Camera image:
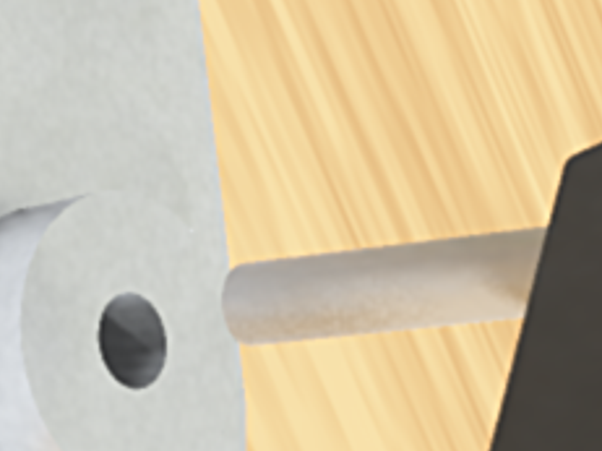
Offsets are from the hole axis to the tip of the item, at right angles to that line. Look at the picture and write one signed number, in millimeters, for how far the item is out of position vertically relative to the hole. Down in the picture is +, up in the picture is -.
-0.8 mm
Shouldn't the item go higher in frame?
No
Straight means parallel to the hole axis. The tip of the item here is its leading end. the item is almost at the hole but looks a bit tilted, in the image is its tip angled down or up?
its tip is angled up.
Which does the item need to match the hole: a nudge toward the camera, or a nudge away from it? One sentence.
It needs a nudge away from the camera.
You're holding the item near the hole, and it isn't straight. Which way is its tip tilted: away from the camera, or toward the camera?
toward
